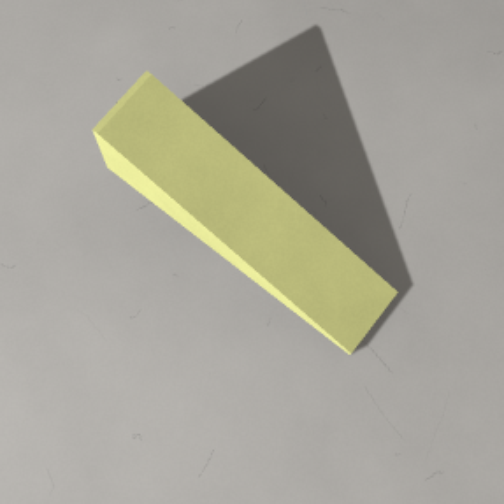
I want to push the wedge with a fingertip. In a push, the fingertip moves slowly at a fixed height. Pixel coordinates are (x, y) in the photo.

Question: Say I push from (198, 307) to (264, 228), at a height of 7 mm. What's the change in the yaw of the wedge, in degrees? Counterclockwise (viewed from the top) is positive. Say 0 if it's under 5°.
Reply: 27
